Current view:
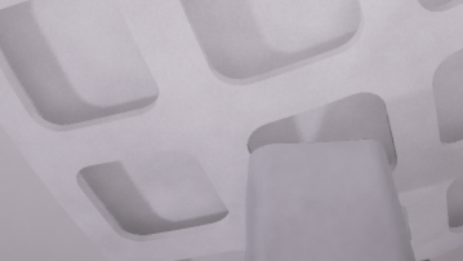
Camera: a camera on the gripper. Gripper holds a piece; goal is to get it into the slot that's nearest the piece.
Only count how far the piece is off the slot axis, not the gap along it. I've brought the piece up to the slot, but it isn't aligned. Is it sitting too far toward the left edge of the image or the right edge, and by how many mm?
The left edge, 8 mm

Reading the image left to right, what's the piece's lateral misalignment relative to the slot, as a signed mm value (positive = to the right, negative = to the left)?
-8 mm

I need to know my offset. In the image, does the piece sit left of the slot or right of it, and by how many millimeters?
Left of it, 8 mm

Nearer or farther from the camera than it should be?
farther

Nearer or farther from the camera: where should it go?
nearer

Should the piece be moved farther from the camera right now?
No

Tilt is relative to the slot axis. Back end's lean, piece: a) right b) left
b

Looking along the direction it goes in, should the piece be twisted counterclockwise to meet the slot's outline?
Yes.

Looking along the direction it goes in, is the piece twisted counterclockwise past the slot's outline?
No.

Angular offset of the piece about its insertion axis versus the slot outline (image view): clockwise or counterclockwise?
clockwise

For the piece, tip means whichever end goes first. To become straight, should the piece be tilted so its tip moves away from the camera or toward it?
It should be tilted so its tip moves away from the camera.

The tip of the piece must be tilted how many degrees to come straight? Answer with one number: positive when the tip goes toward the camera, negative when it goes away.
-7°
